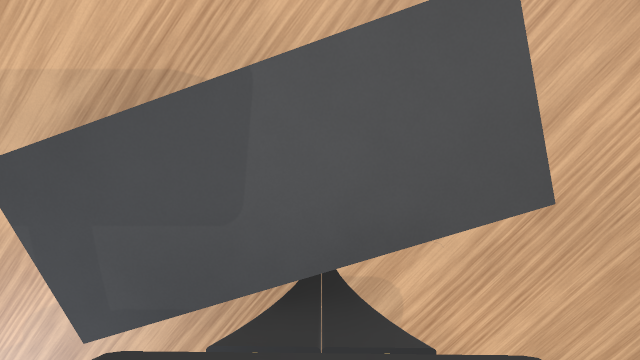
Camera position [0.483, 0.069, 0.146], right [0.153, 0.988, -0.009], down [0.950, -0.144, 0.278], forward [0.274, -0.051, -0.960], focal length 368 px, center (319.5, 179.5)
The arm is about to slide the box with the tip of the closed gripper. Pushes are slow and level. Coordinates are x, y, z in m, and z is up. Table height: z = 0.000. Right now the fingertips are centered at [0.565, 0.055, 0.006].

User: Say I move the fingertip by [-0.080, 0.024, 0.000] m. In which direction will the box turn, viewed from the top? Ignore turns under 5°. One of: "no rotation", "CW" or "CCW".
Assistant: CCW

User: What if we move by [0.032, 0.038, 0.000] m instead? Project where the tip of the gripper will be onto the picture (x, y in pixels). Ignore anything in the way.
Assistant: [415, 325]

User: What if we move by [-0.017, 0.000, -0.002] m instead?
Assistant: [315, 237]

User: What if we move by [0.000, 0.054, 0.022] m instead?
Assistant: [468, 287]
